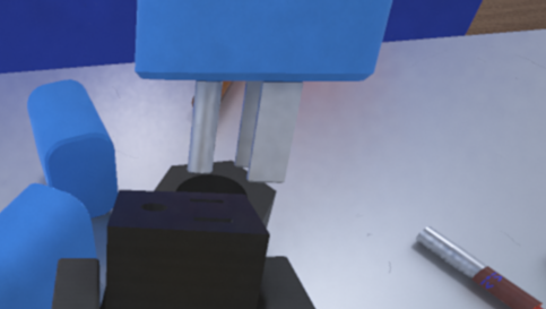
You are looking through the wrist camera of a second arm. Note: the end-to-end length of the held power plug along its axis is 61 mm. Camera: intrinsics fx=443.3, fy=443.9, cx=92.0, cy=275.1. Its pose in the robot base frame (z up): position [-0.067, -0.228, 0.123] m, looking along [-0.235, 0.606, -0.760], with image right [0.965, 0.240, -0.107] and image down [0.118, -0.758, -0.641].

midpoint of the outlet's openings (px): [183, 208]
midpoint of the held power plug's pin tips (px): [230, 173]
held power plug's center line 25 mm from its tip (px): [250, 26]
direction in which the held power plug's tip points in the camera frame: [0.00, 0.90, 0.43]
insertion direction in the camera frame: [0.00, 0.90, 0.43]
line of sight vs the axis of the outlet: 73 degrees
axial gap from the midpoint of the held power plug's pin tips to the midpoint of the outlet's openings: 7 mm
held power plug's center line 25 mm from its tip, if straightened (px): [250, 26]
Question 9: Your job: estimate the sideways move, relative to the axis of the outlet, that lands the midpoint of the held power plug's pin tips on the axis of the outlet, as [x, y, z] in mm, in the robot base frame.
[-8.1, -2.4, 1.1]
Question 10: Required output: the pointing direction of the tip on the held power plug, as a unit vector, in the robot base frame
[0.00, -0.42, -0.91]
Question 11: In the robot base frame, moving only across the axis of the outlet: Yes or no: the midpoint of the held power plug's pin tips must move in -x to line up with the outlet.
yes
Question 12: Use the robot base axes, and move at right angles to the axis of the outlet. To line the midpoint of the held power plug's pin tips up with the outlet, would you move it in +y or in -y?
-y
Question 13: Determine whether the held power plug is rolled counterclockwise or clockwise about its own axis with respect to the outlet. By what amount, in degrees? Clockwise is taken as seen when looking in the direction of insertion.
counterclockwise, 2 degrees
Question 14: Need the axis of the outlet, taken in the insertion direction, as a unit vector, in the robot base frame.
[0.00, -0.42, -0.91]
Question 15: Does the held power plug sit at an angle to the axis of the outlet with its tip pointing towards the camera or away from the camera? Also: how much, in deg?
0 degrees
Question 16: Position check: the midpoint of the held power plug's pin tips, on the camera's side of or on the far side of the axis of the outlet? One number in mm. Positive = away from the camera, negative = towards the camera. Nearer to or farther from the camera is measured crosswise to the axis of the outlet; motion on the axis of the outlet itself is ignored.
3
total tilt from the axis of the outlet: 0 degrees
